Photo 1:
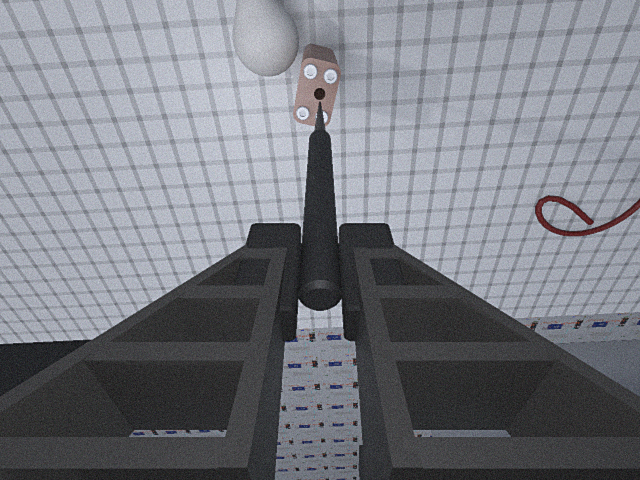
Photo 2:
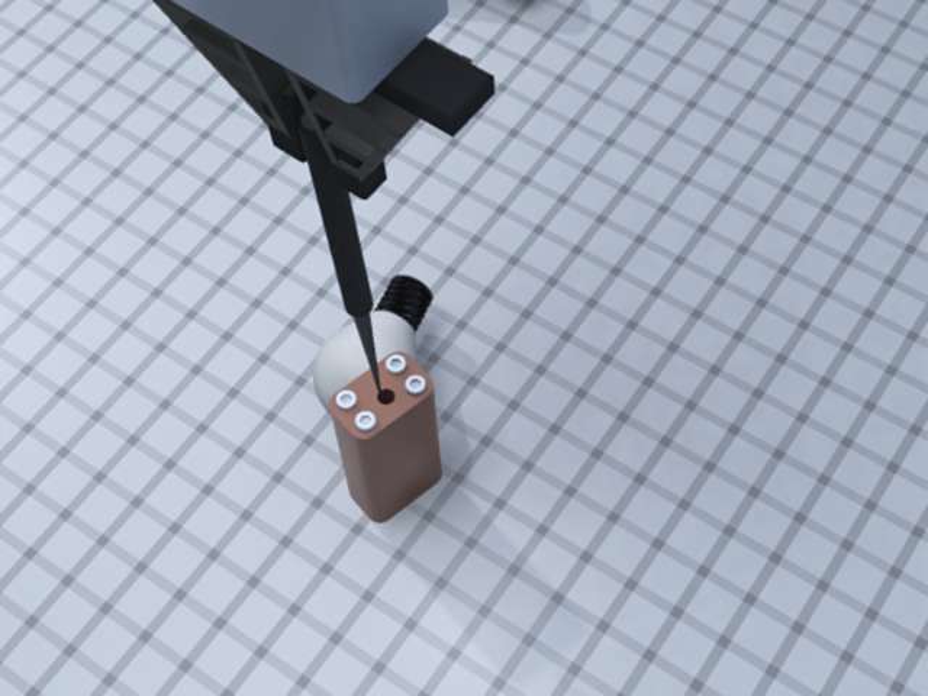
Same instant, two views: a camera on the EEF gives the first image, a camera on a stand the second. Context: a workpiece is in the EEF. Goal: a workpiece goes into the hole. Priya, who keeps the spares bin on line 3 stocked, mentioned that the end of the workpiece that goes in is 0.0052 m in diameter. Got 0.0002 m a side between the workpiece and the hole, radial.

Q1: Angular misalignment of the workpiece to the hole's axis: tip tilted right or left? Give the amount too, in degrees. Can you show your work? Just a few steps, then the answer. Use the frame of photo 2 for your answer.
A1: Tip at [379, 391]
50 mm back along its center line: [358, 301]
If it were straight, that would be at [364, 298]
The difference has a component of 6.6 px left
At about 3.76 px/mm, that's 6.6 / 3.76 = 1.8 mm
Its rear end leans asin(1.8 / 50) = 2° that way, so its tip points right
Answer: right, 2 degrees
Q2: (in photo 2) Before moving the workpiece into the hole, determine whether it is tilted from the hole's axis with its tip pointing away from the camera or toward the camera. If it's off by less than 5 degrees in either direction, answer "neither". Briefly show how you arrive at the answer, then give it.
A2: If it were straight, the workpiece would be seen about 30° from end-on
It's seen about 30° from end-on
Its rear end leans 30 - 30 = 0°
Answer: neither
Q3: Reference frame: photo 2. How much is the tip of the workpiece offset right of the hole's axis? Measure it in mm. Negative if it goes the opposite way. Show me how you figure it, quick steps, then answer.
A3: Tip at [379, 391], hole at [386, 396]
Gap along the axis ≈ 6.7 mm
Pushed straight in, it lands at [381, 402]
Its miss has a component of 5.5 px left
Scale that way ≈ 3.32 px/mm
Offset = 5.5 / 3.32 = 1.7 mm
Answer: -1.7
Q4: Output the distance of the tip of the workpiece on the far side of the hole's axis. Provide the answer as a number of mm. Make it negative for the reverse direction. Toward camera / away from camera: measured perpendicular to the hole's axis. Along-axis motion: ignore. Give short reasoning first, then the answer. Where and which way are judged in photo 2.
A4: Photo 2: tip at [379, 391], hole at [386, 396]
Photo 1: tip at [319, 102], hole at [319, 94]
Let g be the gap along the axis, d the offset away from photo 2's camera, and s the offset to the right in photo 2
s ≈ -1.7 mm
In photo 2 it looks 2.0 mm out along the axis: 0.5 g + 0.87 d = 2.0
In photo 1 it looks 3.6 mm out along the axis: 0.21 g - 0.71 d - 0.67 s = 3.6
Solving: g = 6.6 mm, d = -1.5 mm
Answer: -1.5
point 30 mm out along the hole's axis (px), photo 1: [320, 110]
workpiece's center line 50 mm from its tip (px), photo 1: [319, 142]
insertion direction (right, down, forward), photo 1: [-0.02, -0.58, 0.82]
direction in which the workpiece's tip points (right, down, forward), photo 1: [0.00, -0.60, 0.80]
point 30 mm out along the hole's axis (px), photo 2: [378, 344]
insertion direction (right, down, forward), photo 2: [0.03, 0.52, 0.85]
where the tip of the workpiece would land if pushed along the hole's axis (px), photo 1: [319, 99]
